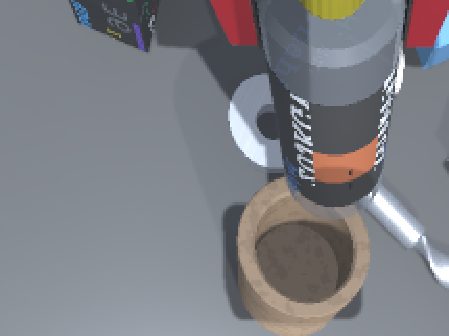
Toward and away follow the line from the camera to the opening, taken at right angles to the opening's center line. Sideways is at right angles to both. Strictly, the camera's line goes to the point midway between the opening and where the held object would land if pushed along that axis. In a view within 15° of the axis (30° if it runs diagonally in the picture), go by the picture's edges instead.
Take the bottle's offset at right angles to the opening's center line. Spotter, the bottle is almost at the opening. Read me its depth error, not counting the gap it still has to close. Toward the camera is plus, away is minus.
-23.9 mm
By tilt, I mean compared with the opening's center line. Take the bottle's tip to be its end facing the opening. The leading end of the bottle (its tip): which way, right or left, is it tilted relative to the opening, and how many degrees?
Right, 13.0°
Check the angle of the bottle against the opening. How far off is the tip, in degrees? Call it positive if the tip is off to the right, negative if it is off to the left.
+13.0°
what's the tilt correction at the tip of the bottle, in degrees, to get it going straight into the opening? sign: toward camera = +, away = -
-4.0°
